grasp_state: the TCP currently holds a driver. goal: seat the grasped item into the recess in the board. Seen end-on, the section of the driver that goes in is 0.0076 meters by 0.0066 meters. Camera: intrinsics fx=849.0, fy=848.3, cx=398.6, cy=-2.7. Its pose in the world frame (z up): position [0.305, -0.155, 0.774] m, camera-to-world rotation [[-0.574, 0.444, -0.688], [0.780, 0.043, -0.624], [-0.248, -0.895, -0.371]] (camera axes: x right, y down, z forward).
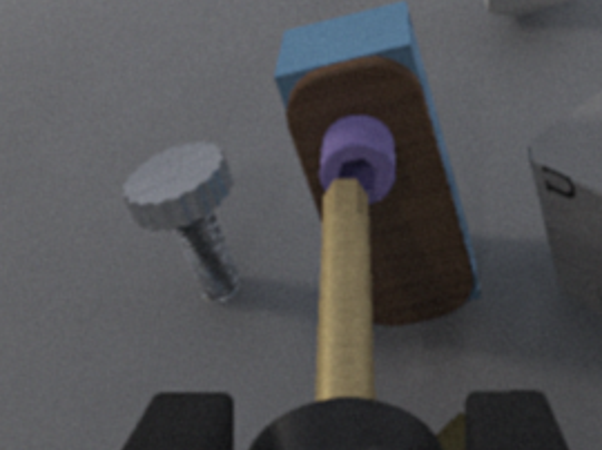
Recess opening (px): (357, 175)
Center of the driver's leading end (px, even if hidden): (345, 194)
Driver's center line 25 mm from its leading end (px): (345, 292)
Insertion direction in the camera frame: [-0.03, -0.37, 0.93]
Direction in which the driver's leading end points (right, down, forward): [-0.06, -0.37, 0.93]
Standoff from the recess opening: 7.1 mm
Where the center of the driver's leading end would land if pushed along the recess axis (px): (346, 171)
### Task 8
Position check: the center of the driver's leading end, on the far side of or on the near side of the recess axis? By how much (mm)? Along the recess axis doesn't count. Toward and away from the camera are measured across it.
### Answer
Near side, 1.0 mm
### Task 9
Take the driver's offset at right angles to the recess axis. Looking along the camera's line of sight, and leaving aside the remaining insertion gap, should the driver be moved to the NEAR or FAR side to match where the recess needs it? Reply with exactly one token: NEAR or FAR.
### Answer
FAR
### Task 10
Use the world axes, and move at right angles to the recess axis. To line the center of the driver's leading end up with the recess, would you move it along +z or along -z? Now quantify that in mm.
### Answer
-z, 1.5 mm
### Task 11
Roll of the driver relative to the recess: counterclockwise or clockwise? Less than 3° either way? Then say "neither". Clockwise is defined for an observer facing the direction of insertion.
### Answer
Clockwise
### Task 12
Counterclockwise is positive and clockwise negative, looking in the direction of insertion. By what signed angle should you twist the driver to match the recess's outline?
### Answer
+15°
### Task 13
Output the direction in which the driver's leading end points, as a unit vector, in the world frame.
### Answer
[-0.77, -0.64, 0.00]
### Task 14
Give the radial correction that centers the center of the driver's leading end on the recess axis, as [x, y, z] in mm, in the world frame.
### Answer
[-1.0, 1.3, -1.5]
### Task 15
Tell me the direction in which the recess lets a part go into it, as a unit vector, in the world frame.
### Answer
[-0.78, -0.62, 0.00]
